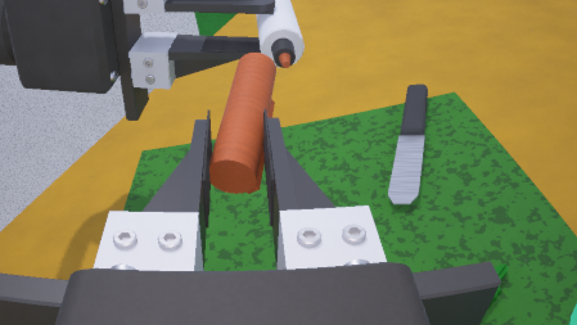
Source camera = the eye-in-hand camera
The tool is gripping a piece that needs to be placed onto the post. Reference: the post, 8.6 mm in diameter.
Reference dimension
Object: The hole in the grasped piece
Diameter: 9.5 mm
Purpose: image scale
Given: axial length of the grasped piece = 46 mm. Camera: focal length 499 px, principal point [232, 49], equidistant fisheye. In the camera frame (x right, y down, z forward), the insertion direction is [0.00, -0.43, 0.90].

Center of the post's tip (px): [286, 65]
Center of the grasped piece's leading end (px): [256, 68]
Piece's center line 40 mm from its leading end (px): [235, 158]
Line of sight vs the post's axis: 28 deg
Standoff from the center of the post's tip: 12.6 mm
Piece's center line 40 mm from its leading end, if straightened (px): [264, 142]
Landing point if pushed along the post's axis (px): [255, 51]
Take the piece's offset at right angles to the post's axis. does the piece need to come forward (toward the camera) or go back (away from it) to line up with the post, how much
back, 7.2 mm
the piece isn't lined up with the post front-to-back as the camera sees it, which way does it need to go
back, away from the camera
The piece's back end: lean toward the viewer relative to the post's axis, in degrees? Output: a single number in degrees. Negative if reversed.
-7
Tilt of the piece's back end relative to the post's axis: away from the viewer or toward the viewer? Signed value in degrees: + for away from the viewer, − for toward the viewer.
7
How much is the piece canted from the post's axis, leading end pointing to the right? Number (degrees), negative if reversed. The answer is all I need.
12
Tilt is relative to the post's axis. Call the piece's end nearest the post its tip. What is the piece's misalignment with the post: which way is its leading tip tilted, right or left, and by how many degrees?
Right, 12 degrees
